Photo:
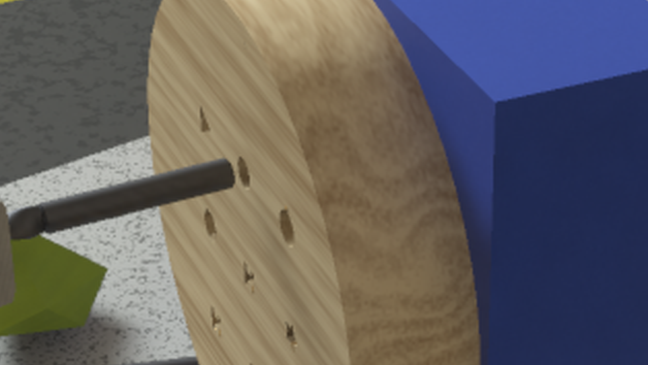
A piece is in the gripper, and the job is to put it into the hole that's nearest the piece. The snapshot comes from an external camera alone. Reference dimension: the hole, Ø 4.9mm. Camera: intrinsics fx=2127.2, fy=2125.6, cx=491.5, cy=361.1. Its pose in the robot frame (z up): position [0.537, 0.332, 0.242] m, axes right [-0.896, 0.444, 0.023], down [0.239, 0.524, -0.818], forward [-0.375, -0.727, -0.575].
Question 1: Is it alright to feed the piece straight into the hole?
No. Shift the piece 0.5 mm down in the image. Then guide it straight in.
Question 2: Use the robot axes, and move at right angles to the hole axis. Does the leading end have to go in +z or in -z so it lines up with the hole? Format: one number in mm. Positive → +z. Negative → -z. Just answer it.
-0.4
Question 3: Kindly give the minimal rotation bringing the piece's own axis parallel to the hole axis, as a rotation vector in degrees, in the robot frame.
[0, -2, 0]
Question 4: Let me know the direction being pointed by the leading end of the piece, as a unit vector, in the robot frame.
[-1.00, -0.01, 0.03]
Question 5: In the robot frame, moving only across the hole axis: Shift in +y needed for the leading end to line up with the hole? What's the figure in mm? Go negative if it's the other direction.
+0.4
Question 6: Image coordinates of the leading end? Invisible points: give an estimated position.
(230, 172)
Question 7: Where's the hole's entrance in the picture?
(243, 173)
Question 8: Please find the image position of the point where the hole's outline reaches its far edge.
(239, 174)
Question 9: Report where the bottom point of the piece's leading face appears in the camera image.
(233, 184)
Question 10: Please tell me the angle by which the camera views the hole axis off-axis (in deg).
73
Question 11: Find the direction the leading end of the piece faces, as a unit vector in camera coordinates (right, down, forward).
[0.89, -0.27, 0.36]
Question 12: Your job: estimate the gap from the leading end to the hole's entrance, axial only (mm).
1.9
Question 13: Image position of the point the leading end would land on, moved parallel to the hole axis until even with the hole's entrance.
(242, 169)
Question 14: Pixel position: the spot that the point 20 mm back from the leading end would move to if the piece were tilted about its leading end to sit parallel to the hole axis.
(98, 201)
